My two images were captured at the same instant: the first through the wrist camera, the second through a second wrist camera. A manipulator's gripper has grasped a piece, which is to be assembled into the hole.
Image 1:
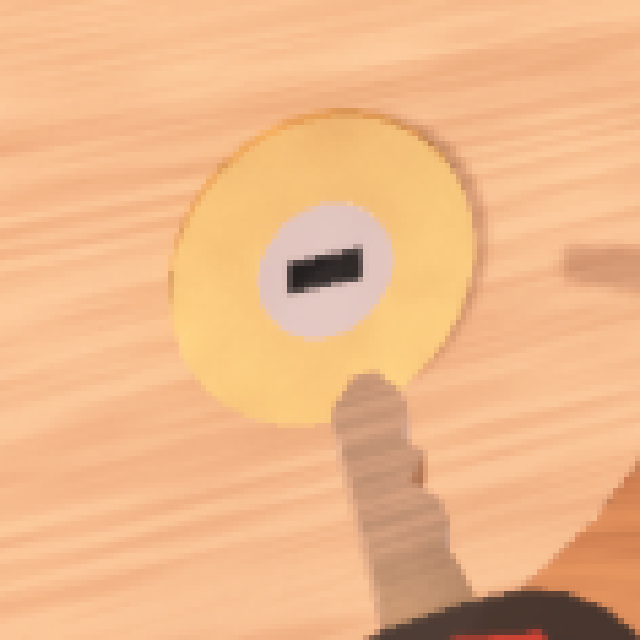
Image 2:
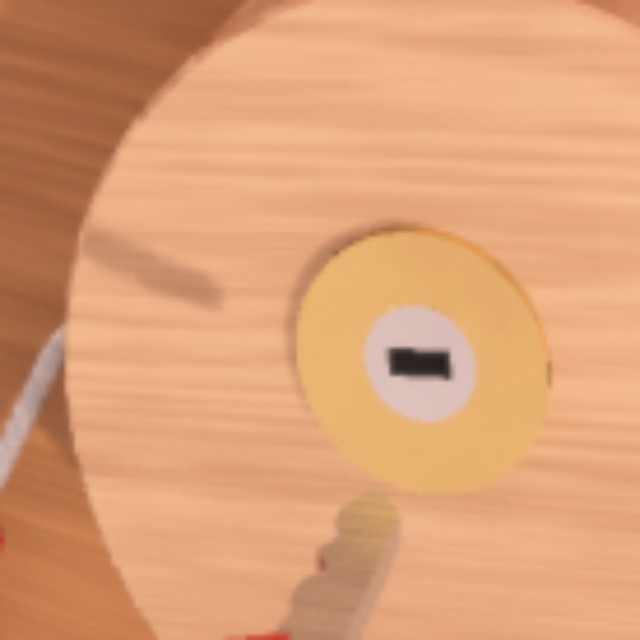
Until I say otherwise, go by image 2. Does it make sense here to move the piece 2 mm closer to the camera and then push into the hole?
Not yet. Swing the piece's rear end 5 deg right and 4 deg farther from the camera, pivoting on its tip. Then make that move, and slide it straight in.
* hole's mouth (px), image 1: [326, 270]
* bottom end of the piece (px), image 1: [364, 387]
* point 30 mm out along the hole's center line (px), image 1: [379, 489]
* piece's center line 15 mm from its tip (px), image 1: [406, 534]
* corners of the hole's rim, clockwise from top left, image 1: [287, 261], [362, 245], [364, 278], [288, 295]
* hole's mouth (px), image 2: [419, 363]
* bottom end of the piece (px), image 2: [376, 506]
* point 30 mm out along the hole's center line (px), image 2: [355, 560]
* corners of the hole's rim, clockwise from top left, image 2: [387, 347], [449, 350], [452, 379], [389, 375]
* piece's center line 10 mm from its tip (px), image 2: [345, 571]
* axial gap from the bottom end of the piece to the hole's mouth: 20 mm
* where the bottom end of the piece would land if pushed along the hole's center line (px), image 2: [417, 378]
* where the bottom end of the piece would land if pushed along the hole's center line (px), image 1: [329, 251]
